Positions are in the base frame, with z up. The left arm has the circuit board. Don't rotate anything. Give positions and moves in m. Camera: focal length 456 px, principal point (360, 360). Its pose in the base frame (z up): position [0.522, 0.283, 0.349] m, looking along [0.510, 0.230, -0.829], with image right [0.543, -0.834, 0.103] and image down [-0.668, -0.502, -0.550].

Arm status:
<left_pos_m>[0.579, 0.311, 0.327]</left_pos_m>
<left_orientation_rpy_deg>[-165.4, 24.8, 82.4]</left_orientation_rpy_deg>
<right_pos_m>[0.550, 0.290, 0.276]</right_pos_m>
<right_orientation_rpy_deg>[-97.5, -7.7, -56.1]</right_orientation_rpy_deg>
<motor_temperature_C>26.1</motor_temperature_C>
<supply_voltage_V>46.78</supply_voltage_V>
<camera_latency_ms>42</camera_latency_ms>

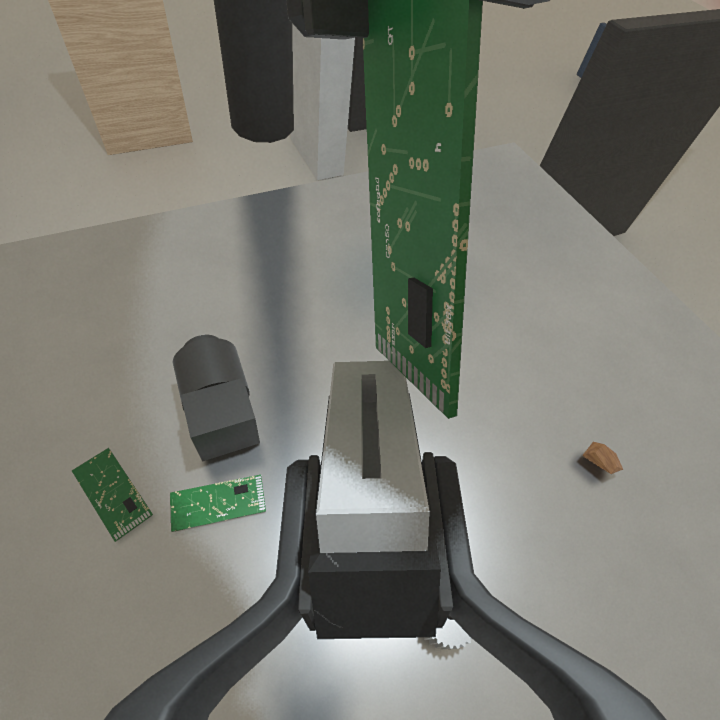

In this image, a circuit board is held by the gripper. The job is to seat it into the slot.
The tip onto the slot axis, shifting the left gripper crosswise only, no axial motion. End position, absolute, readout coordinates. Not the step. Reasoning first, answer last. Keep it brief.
Now at [0.579, 0.311, 0.327]
Move by [-0.012, 0.001, 0.004]
x: 0.579 - 0.012 = 0.567
y: 0.311 + 0.001 = 0.312
z: 0.327 + 0.004 = 0.331
=> [0.567, 0.312, 0.331]
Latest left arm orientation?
[-165.4, 24.8, 82.4]
